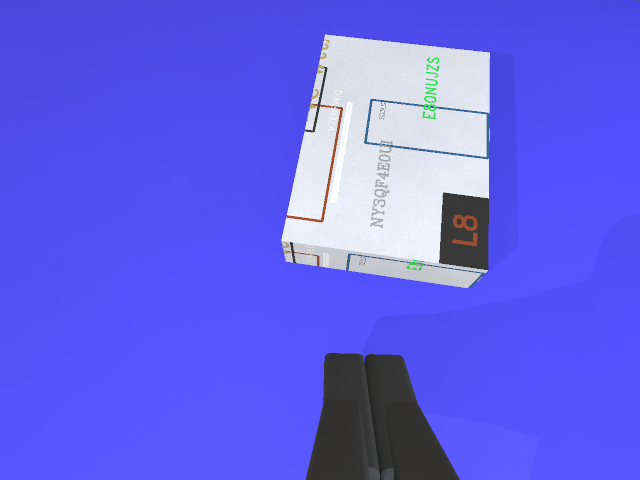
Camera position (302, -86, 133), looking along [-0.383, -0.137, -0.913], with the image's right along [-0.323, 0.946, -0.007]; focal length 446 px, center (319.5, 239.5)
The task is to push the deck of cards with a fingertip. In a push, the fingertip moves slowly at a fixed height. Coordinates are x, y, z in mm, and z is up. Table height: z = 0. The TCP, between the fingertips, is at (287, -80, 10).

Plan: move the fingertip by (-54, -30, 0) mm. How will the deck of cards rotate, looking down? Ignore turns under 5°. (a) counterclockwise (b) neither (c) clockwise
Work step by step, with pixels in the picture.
The push goes from (362, 387) to (321, 187).
In the picture, it goes mostly up.
The center of mass is at (392, 152).
The push's line passes left of the center of mass.
Pushing up, left of the center of mass, turns it clockwise.
Answer: c
